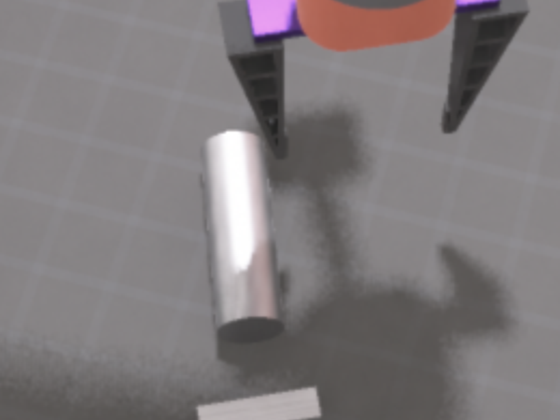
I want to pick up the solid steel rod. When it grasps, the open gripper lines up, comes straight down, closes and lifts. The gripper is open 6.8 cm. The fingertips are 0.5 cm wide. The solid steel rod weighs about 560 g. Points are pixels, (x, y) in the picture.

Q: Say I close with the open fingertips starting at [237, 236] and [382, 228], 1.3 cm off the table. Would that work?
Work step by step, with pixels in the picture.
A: Way in: a finger hits the solid steel rod at [235, 216].
Answer: No
